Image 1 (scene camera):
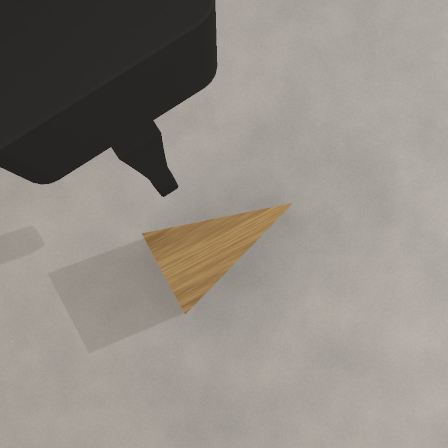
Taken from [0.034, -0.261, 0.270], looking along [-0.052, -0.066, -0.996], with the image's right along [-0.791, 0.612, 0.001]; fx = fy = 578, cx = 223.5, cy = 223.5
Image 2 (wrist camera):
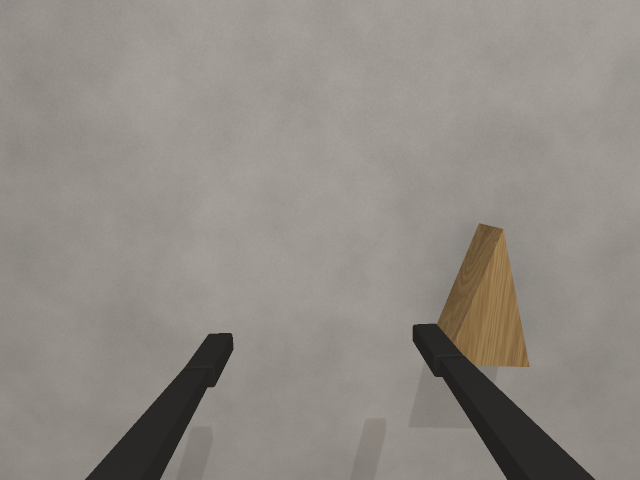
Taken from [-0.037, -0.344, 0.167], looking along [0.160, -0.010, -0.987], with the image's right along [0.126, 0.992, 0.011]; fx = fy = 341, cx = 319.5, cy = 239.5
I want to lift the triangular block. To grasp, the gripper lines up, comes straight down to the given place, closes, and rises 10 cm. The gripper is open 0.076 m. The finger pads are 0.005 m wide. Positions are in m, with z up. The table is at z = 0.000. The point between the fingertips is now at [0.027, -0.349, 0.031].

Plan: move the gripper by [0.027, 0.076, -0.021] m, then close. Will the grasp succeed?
Yes.

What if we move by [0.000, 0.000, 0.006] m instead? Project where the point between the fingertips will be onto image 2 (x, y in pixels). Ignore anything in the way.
[323, 343]
